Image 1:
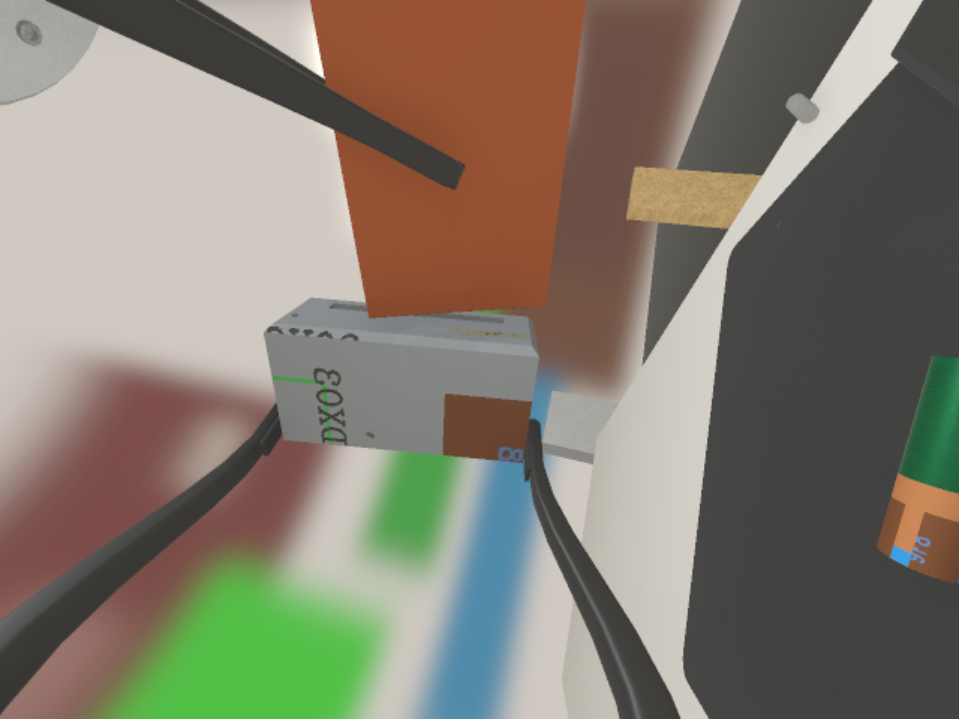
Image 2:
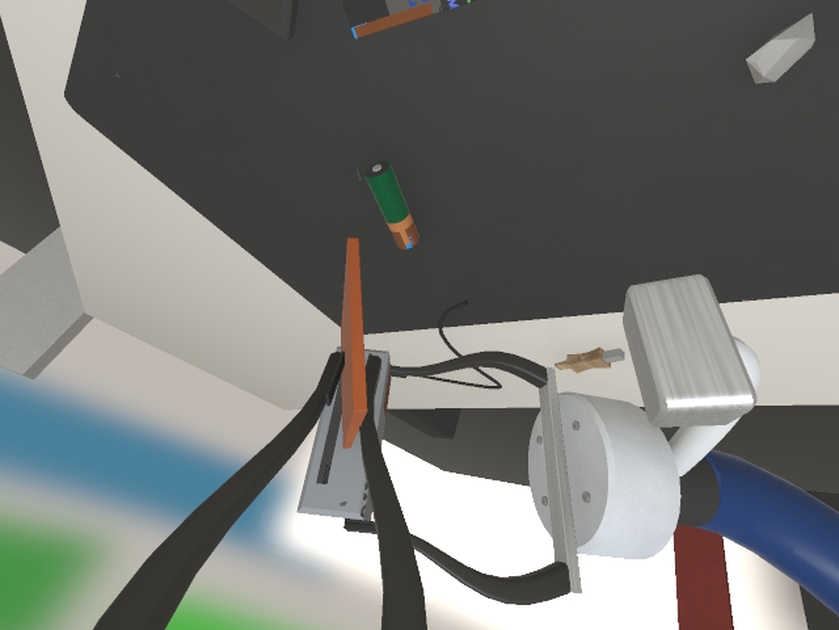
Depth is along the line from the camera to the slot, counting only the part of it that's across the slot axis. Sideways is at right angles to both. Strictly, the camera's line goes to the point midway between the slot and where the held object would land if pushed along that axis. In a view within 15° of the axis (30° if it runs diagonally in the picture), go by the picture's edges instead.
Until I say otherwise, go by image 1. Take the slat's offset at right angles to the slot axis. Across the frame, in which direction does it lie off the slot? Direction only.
right
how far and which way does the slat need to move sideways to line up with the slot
12.4 mm left
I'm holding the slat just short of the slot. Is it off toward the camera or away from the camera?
It's off toward the camera.
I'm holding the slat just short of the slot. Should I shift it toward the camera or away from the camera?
I should shift it away from the camera.
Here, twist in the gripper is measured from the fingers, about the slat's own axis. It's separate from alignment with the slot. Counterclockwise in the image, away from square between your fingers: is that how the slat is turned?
Yes
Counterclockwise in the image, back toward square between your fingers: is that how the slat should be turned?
No
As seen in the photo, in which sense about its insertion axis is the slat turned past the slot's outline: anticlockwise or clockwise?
anticlockwise
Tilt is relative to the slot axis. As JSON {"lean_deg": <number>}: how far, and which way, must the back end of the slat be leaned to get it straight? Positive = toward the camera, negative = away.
{"lean_deg": -10.7}
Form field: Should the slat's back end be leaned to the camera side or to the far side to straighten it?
The back end should be leaned 10.7° to the far side.
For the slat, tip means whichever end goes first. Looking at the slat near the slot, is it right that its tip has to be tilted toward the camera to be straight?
Yes
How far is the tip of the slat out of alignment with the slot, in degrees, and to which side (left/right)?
4.3 degrees, right
